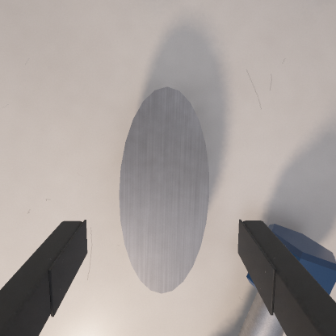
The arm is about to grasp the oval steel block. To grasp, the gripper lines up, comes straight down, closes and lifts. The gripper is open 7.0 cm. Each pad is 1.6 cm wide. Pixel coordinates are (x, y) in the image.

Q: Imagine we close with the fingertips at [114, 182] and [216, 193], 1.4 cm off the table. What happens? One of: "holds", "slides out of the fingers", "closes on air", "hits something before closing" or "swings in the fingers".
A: holds
